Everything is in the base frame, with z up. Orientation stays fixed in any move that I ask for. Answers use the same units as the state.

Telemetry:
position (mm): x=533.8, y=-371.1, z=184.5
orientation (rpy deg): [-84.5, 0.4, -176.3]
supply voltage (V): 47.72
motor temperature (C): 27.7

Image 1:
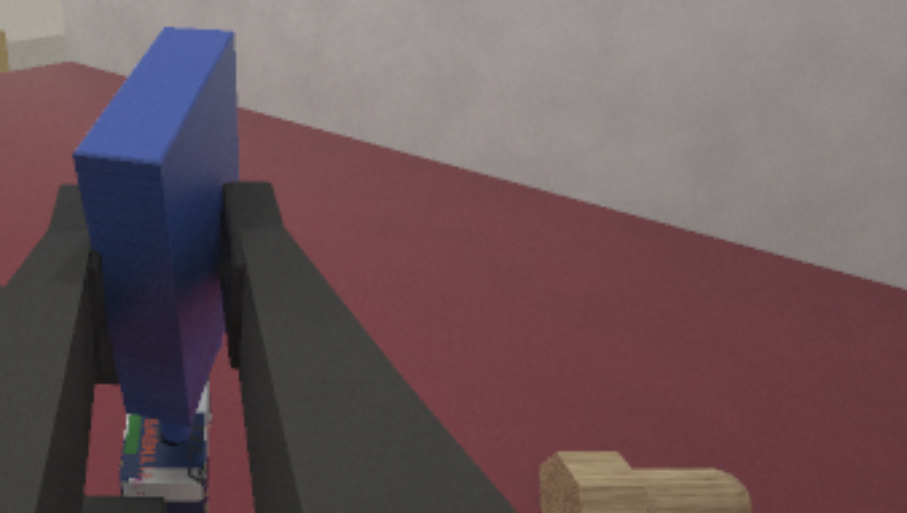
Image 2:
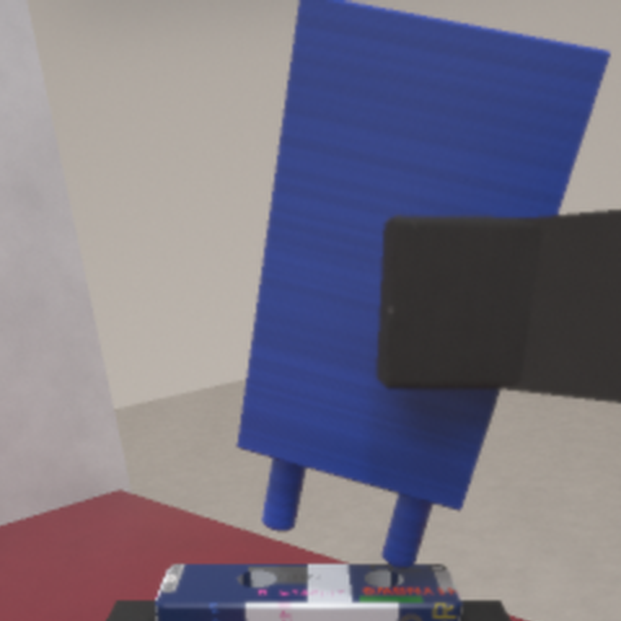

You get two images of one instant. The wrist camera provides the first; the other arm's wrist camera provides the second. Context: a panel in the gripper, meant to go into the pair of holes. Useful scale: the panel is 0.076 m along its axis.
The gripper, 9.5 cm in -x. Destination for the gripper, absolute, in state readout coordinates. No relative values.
x=438.8, y=-371.1, z=184.5
